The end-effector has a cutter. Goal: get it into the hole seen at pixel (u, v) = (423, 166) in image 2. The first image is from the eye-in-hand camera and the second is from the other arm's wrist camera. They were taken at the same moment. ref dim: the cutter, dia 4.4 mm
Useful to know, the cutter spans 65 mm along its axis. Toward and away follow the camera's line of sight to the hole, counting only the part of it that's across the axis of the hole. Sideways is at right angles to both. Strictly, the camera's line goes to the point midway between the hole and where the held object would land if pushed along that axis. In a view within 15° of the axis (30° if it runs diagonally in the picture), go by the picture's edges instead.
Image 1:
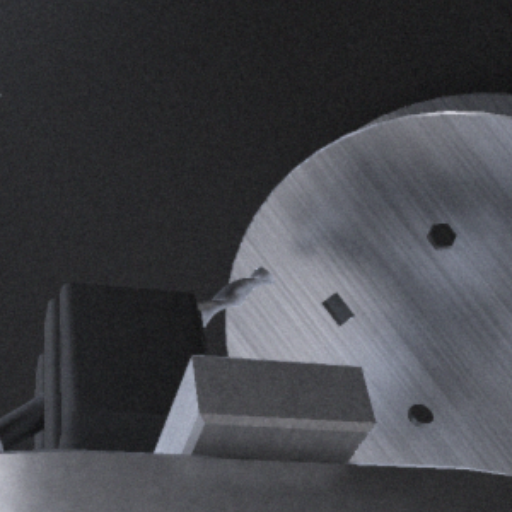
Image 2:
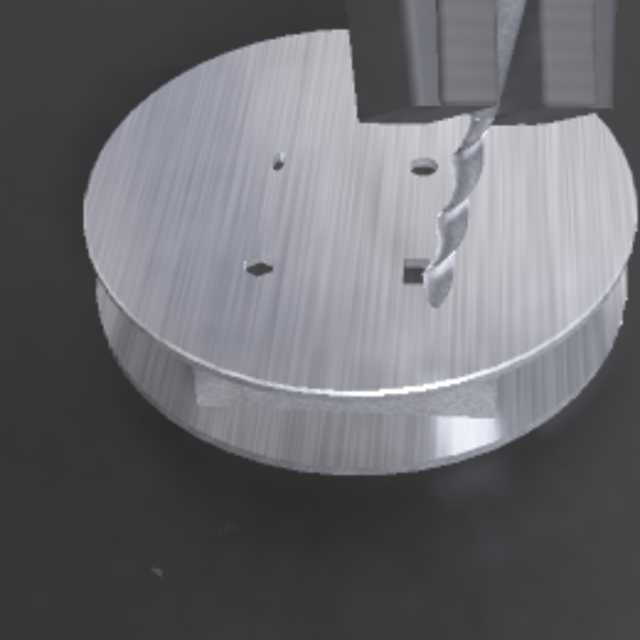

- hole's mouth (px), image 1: (420, 416)
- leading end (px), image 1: (266, 275)
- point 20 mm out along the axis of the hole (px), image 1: (382, 468)
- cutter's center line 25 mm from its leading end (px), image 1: (179, 328)
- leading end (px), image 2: (433, 296)
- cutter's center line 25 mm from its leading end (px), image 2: (464, 171)
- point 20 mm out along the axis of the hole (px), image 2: (425, 68)
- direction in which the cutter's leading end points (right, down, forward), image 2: [-0.14, 0.71, 0.68]
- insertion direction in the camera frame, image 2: [0.00, 0.77, 0.64]
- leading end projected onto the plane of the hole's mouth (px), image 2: (432, 334)
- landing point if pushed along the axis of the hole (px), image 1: (284, 262)

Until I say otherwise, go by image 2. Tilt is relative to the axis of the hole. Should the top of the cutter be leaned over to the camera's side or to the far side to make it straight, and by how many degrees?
To the far side, 3 degrees.

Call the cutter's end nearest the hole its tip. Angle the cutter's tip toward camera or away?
toward

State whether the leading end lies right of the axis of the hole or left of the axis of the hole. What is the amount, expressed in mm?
1.9 mm right

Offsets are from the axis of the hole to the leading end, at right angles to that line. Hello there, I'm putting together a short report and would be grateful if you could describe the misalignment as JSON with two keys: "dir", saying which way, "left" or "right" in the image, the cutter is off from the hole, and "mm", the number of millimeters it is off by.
{"dir": "right", "mm": 1.9}

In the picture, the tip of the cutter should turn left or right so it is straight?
right

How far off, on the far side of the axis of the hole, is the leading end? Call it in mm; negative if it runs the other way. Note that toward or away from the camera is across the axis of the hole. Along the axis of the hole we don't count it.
-37.7

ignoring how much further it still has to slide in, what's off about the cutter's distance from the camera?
it's too close

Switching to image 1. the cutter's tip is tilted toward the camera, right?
yes

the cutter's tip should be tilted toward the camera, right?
no
